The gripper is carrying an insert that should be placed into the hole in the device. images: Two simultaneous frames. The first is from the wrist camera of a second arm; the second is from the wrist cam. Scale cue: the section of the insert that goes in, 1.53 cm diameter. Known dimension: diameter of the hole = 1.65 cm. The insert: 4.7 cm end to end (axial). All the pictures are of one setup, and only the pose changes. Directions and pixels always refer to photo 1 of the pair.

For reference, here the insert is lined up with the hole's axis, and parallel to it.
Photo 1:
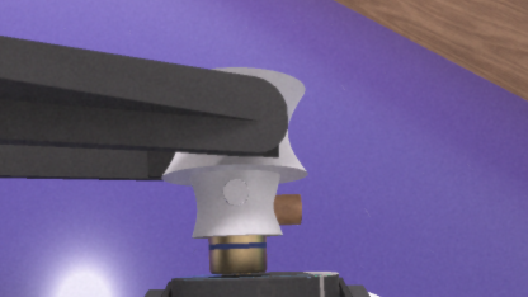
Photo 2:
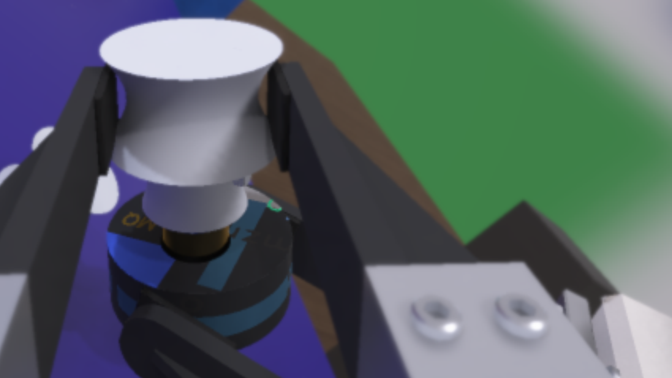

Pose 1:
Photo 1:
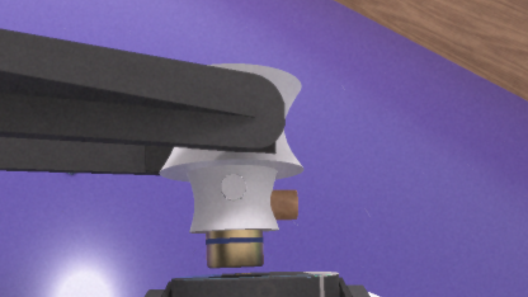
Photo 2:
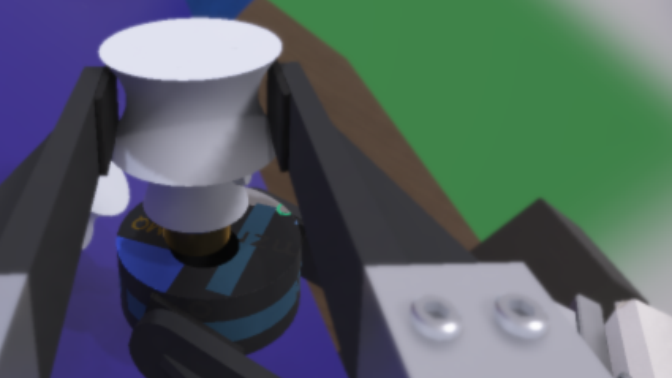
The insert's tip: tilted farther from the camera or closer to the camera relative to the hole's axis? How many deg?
0 deg
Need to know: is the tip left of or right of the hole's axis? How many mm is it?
1 mm left
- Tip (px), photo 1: [235, 266]
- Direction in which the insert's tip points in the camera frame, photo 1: [0.03, 1.00, 0.01]

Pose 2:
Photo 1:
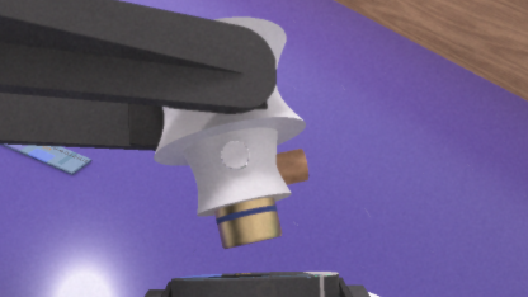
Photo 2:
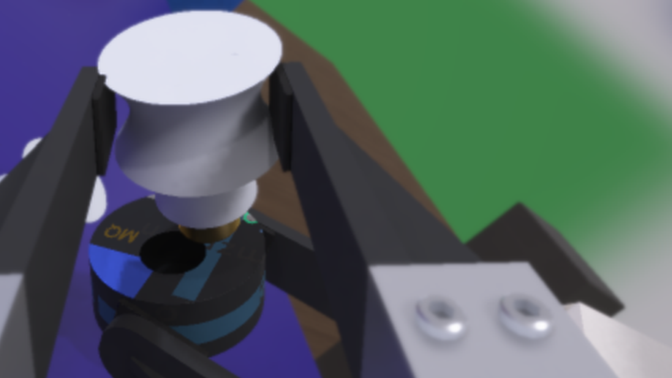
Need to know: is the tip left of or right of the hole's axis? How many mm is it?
4 mm right
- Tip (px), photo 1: [252, 242]
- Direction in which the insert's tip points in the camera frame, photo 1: [0.22, 0.97, 0.01]
